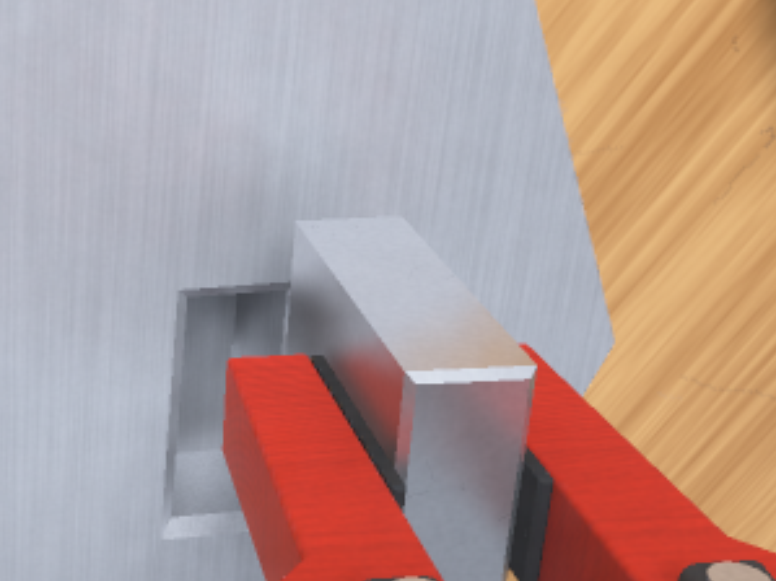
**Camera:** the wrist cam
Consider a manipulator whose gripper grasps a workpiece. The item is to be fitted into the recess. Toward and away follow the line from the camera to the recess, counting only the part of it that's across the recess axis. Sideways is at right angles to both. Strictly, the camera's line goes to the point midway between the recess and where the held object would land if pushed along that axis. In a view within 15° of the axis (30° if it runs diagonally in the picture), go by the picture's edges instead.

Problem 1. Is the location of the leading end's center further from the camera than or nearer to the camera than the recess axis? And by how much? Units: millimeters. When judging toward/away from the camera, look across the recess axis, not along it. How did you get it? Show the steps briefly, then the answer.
Leading end at [335, 337], recess at [233, 414]
Gap along the axis ≈ 9.1 mm
Pushed straight in, it lands at [305, 305]
Its miss has a component of 40.1 px nearer to the camera
Scale that way ≈ 6.7 px/mm
Offset = 40.1 / 6.7 = 6.0 mm
Final answer: 6.0 mm nearer
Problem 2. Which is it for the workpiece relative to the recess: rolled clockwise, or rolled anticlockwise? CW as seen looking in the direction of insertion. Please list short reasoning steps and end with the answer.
Across its leading end, its midline runs from [292, 339] to [379, 335]
Matched to the recess, that would run from [292, 338] to [379, 336]
So it's rolled about 2° anticlockwise
Final answer: Anticlockwise
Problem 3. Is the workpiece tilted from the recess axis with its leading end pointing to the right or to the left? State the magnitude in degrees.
6° right
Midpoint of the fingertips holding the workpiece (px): [374, 400]
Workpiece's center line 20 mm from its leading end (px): [390, 419]
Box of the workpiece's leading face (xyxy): [284, 220, 390, 446]
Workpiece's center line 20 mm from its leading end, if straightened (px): [413, 418]
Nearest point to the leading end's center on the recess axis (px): [260, 450]
